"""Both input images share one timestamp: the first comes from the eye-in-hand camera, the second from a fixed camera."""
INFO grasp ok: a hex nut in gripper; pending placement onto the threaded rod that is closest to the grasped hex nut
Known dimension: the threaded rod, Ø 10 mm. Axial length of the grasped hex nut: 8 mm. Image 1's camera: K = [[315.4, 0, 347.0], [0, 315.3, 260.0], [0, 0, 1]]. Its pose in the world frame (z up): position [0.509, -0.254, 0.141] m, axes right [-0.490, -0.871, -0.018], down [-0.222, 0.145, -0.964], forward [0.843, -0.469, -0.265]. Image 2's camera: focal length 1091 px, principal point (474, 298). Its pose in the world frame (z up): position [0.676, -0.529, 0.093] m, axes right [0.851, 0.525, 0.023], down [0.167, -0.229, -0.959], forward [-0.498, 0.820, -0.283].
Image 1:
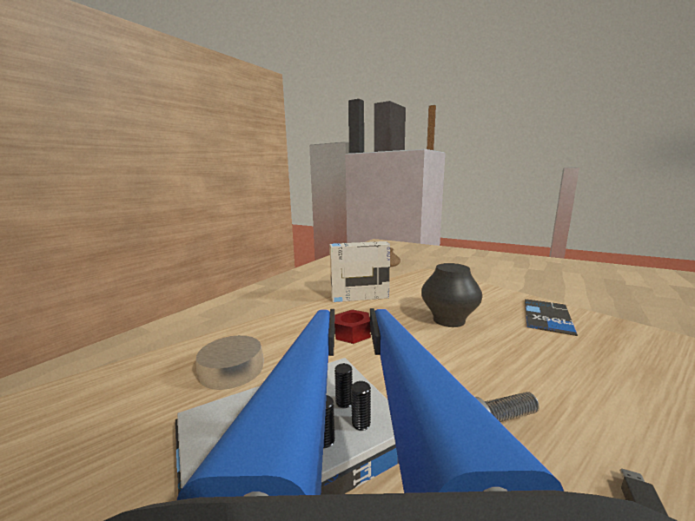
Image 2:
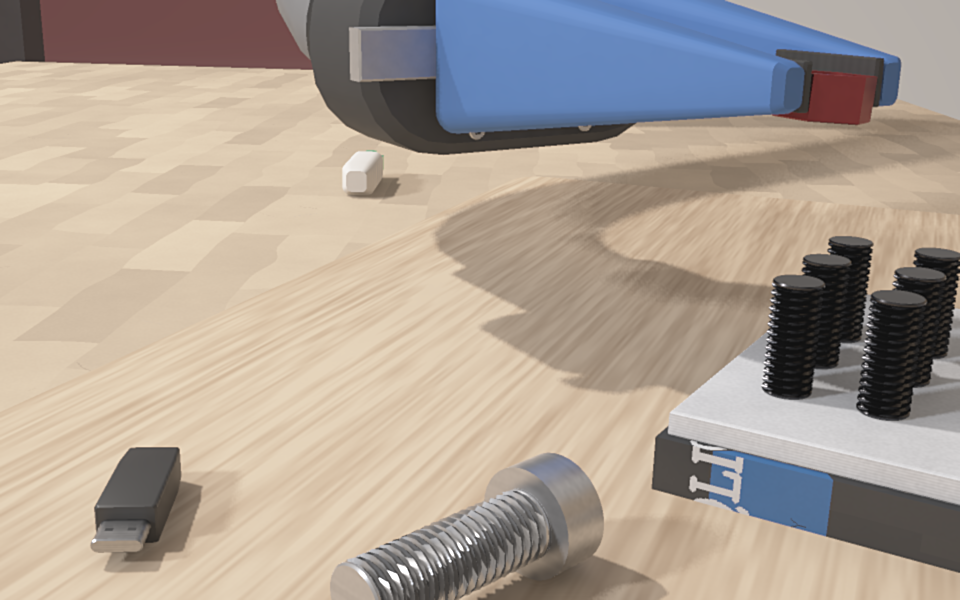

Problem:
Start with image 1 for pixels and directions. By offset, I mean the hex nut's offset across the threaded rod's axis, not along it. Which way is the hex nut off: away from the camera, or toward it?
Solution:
toward
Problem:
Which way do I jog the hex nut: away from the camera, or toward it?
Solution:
away
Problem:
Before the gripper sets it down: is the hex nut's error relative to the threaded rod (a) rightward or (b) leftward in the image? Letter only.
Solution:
b
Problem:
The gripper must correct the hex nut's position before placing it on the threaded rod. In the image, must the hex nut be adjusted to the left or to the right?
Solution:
To the right
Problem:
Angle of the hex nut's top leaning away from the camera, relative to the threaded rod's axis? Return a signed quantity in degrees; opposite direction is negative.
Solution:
0
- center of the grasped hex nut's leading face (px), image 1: (353, 334)
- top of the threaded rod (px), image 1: (360, 386)
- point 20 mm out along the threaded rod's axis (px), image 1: (360, 350)
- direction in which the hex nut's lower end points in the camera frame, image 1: [0.07, 0.96, 0.26]
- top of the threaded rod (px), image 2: (798, 280)
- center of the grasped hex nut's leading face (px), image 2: (820, 119)
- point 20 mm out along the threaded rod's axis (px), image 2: (810, 177)
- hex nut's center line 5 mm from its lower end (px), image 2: (824, 92)
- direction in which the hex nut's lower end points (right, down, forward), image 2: [-0.07, 0.96, 0.26]
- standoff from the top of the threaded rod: 30.3 mm
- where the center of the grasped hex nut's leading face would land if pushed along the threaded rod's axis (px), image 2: (803, 275)
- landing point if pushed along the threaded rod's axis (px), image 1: (354, 389)
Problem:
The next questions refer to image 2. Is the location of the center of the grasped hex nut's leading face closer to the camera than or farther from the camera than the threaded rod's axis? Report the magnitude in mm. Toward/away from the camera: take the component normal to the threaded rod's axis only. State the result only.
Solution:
4.2 mm farther
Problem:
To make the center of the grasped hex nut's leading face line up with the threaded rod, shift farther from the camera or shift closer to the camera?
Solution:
closer
